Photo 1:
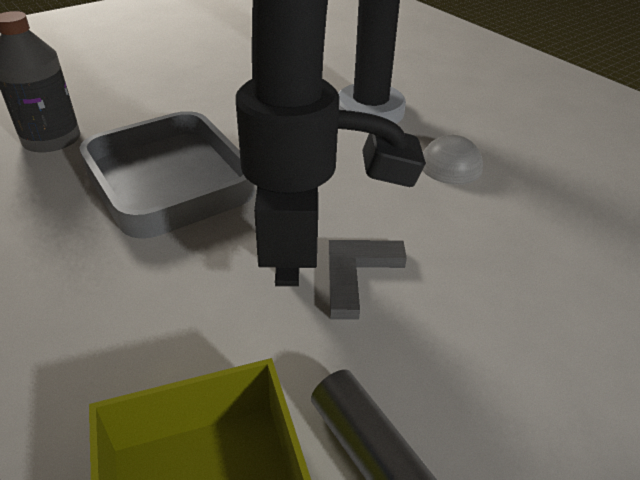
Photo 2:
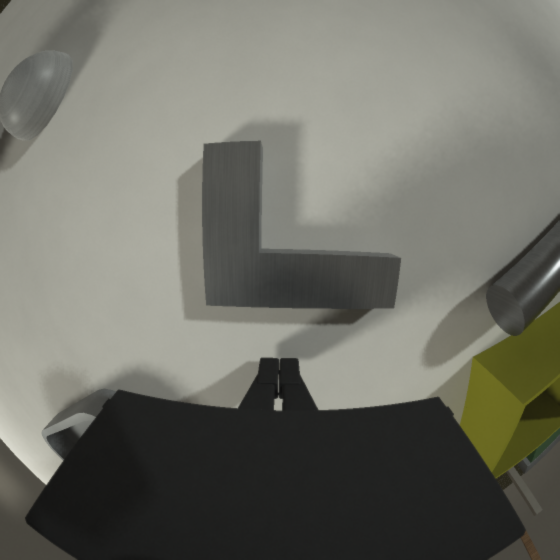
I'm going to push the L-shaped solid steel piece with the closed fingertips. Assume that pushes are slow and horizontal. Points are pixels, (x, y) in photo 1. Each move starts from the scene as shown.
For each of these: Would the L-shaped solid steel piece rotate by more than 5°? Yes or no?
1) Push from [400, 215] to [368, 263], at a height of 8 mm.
Yes
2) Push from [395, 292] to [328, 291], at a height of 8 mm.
Yes
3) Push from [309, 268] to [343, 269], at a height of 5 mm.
No
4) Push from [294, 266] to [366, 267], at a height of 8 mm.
No
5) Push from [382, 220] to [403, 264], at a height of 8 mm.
Yes
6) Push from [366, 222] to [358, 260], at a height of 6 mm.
No
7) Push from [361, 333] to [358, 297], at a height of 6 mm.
No
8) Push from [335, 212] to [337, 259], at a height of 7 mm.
Yes
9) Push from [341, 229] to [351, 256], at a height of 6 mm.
No
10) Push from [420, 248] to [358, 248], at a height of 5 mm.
Yes
